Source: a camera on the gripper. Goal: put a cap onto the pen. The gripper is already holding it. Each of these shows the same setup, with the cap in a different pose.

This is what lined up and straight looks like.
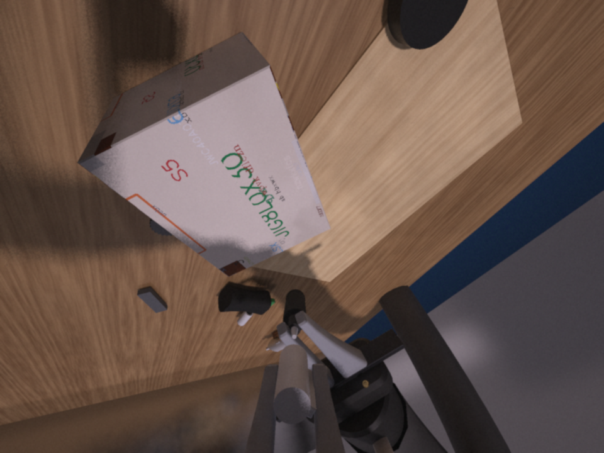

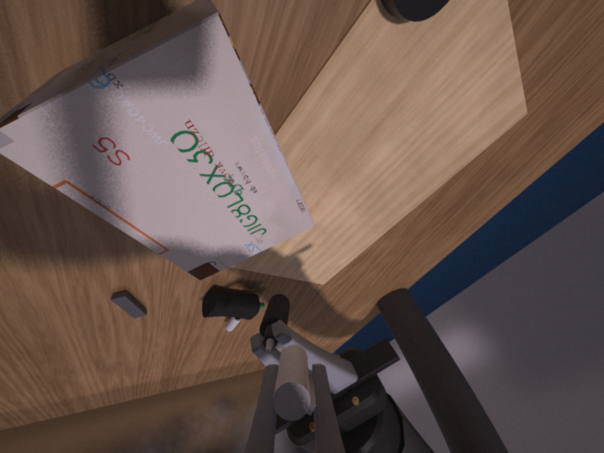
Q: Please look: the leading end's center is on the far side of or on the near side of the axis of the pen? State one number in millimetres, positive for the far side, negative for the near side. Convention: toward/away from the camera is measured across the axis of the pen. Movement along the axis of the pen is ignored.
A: 1.1

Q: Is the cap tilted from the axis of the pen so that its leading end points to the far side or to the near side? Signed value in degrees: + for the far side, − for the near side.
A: 3
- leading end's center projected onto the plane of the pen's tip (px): (293, 357)

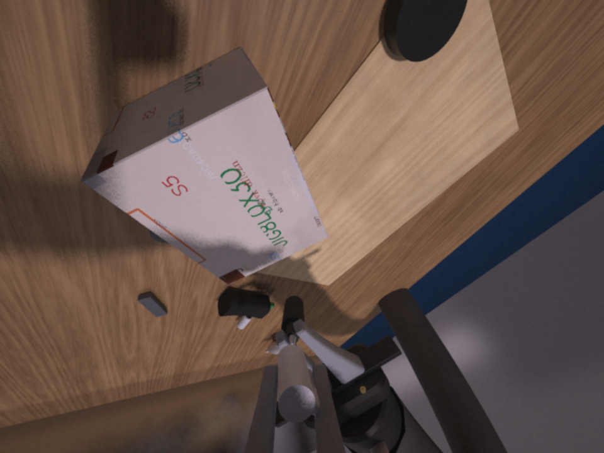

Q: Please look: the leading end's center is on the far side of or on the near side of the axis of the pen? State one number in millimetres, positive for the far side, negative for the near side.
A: -6.2

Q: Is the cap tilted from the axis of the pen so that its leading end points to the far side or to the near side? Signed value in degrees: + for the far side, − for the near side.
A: 2
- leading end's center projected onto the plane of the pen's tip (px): (292, 335)
